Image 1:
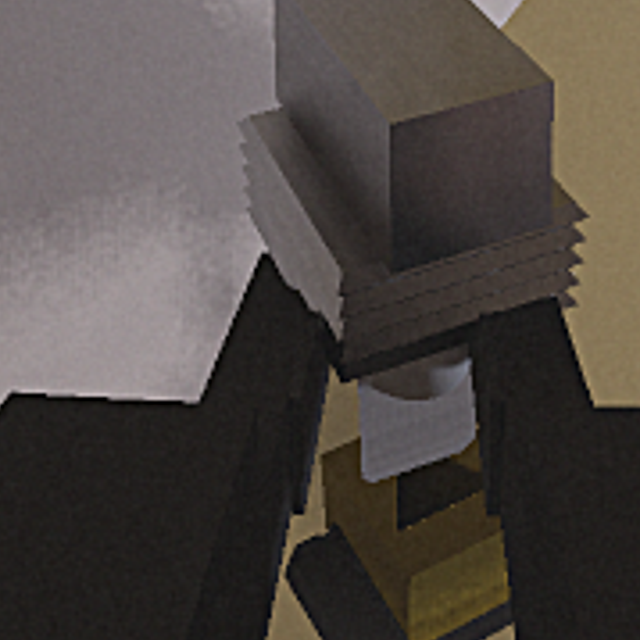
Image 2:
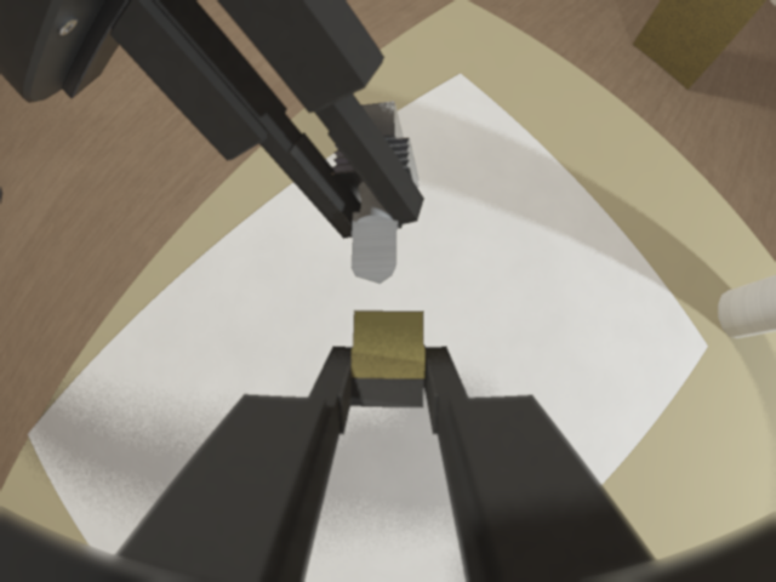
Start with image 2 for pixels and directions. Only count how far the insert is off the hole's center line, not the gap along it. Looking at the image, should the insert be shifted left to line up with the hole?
No
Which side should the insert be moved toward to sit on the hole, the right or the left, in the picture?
right
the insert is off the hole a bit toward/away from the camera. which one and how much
toward, 0.9 mm
